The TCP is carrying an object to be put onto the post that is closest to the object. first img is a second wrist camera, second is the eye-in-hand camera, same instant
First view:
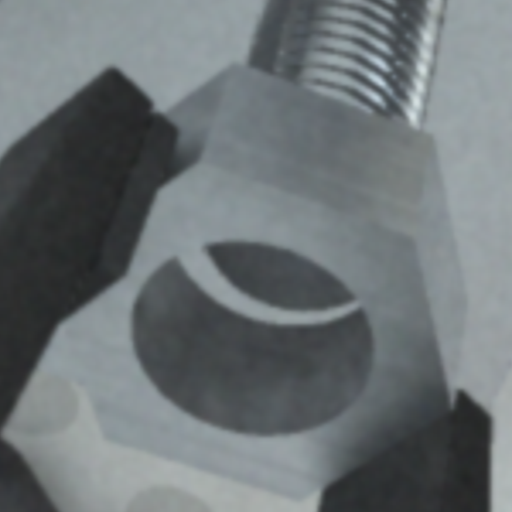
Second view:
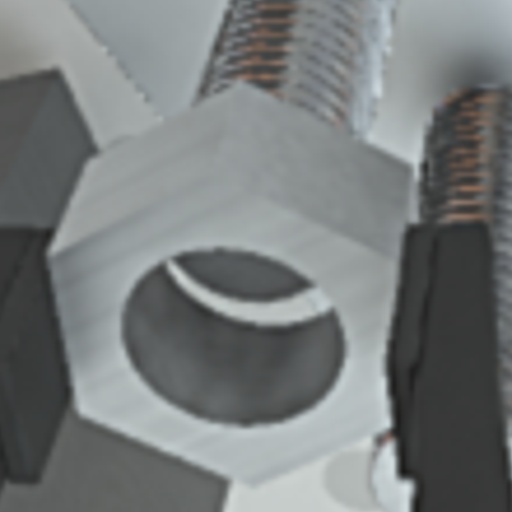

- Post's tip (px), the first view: [297, 233]
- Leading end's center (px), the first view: [282, 233]
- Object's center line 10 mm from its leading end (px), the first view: [261, 311]
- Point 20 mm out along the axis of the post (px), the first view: [253, 397]
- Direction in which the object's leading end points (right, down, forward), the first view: [0.02, -0.61, 0.79]
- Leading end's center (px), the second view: [261, 239]
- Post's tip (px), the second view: [249, 230]
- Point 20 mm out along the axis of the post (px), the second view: [206, 382]
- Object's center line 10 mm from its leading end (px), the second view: [241, 312]
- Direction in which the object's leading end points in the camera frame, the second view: [0.02, -0.61, 0.79]
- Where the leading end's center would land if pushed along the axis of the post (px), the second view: [264, 230]
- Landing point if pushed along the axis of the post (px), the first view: [285, 223]
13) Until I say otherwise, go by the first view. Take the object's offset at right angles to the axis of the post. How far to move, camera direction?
0.6 mm away from the camera.
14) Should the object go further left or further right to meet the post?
right
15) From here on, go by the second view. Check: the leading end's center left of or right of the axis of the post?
Right
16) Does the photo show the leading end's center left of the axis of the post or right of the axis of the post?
Right
